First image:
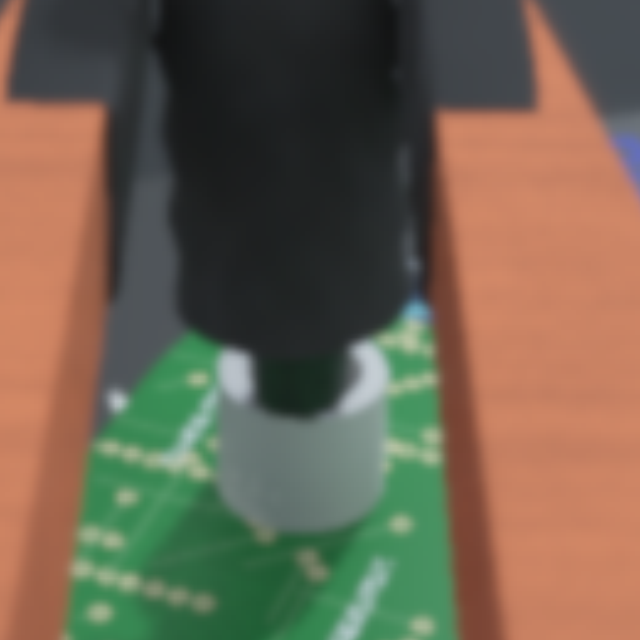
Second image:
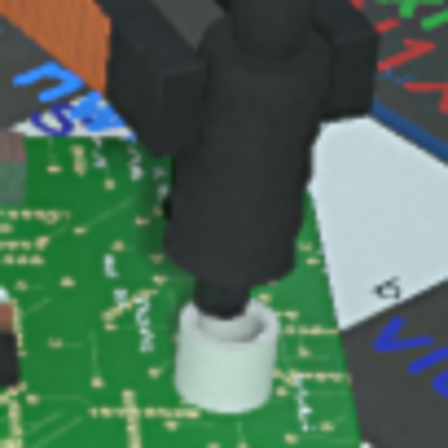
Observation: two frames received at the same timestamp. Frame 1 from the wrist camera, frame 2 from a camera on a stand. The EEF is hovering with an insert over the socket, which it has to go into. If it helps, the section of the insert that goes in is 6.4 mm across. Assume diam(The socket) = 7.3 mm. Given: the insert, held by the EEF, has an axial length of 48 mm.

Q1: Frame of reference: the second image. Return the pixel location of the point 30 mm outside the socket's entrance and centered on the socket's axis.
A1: [254, 97]

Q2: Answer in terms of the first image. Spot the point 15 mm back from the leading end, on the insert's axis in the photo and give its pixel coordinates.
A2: [287, 185]

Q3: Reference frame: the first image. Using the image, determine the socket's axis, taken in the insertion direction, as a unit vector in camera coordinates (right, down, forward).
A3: [-0.01, 0.94, 0.33]

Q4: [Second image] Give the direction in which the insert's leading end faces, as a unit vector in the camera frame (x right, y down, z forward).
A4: [-0.12, 0.85, 0.51]

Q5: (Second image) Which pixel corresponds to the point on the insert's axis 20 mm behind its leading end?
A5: [247, 155]

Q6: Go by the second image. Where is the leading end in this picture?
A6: [219, 304]

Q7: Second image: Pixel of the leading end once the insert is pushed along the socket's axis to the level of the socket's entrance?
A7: [219, 307]

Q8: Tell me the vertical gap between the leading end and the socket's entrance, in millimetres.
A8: 0.4

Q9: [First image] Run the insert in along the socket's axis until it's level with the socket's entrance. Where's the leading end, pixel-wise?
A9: [300, 396]

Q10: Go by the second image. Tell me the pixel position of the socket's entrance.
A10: [229, 322]

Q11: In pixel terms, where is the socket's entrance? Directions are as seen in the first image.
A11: [303, 369]

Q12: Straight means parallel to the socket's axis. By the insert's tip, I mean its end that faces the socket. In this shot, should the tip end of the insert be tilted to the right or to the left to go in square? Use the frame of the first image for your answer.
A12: It should be tilted to the left.

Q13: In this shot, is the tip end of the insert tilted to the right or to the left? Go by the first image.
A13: It's tilted to the right.

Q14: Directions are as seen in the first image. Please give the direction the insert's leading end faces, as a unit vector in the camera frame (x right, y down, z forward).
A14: [0.06, 0.94, 0.33]

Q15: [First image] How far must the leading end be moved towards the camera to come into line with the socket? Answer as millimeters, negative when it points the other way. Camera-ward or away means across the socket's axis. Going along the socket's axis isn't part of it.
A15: -3.0

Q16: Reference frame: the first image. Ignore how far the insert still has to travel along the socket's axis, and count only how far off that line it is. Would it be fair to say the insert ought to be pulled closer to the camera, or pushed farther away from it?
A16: pushed

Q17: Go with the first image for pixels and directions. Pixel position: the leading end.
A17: [300, 391]

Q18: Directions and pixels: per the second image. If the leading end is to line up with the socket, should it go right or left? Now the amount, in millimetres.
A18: 1.3 mm right

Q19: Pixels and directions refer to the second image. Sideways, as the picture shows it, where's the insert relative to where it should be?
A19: Too far left
